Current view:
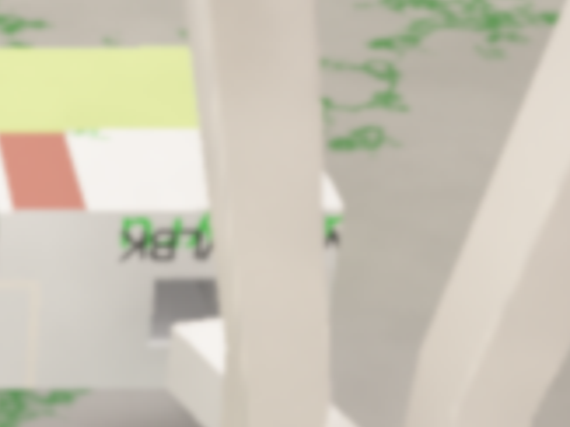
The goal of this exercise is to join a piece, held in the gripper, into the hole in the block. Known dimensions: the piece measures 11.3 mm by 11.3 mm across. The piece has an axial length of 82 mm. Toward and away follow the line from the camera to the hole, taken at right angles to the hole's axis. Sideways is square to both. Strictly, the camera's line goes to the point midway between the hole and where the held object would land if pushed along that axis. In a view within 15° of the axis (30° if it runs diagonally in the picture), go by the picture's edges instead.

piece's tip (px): (199, 352)
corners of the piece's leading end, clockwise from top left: (172, 325), (234, 317), (226, 378), (164, 386)
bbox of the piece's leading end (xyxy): [164, 317, 234, 386]
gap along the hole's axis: 12.5 mm
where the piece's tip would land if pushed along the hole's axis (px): (187, 316)
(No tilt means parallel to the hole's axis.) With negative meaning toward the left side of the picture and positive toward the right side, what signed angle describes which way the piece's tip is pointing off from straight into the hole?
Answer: -16.4°
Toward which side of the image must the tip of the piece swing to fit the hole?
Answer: Right
